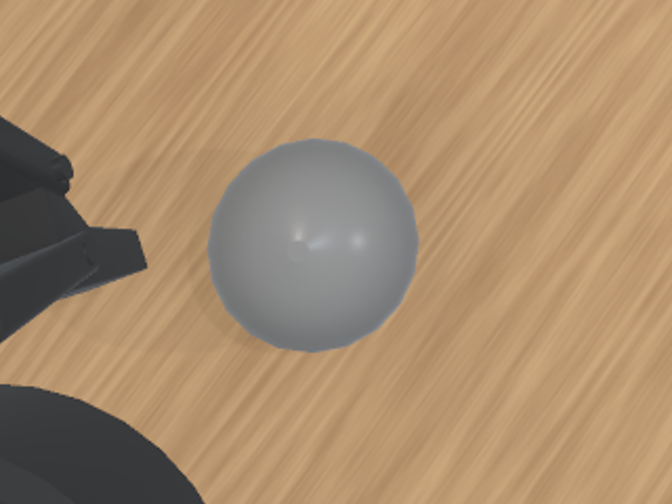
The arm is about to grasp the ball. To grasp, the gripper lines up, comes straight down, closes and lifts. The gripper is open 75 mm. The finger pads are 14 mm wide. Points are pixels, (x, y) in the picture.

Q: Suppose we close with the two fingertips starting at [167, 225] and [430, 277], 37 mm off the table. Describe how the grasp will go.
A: It's held firmly, and lifts cleanly.
